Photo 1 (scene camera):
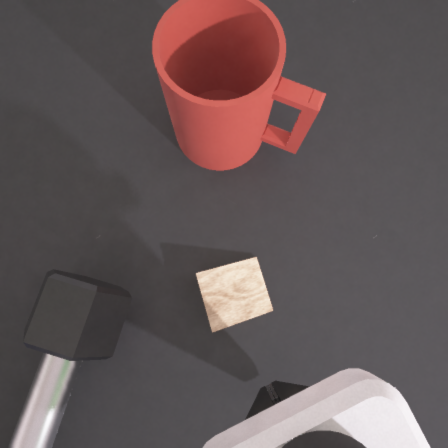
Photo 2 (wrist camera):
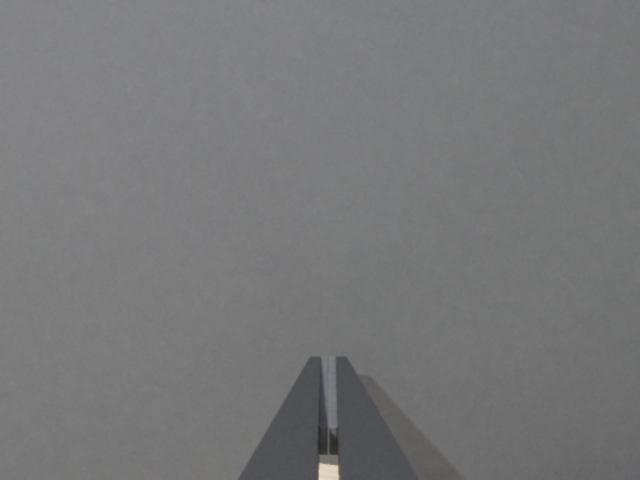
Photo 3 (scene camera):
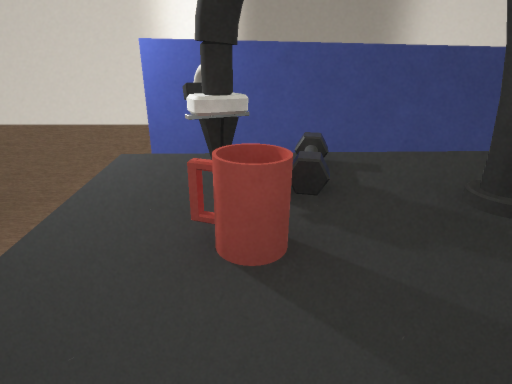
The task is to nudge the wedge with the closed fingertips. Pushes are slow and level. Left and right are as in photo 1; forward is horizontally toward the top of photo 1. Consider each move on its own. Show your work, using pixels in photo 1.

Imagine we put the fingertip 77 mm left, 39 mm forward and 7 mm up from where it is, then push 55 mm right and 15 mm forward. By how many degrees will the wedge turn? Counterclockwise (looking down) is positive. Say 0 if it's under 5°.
Center of mass: [227, 294]
Path: [157, 331] to [238, 309]
Looking along the push, its line passes 11 mm right of the center of mass.
Pushing on the right turns it counterclockwise.
Answer: 33

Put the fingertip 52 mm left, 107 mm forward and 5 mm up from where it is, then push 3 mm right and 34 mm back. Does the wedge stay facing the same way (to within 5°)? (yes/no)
Center of mass: [227, 294]
Path: [196, 233] to [199, 281]
Looking along the push, its line passes 19 mm right of the center of mass.
Pushing on the right turns it counterclockwise.
Answer: no

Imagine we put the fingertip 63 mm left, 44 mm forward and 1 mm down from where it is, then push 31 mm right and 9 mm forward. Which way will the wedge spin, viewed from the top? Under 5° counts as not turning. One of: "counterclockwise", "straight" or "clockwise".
Center of mass: [227, 294]
Path: [179, 322] to [224, 309]
Looking along the push, its line passes 9 mm right of the center of mass.
Pushing on the right turns it counterclockwise.
Answer: counterclockwise
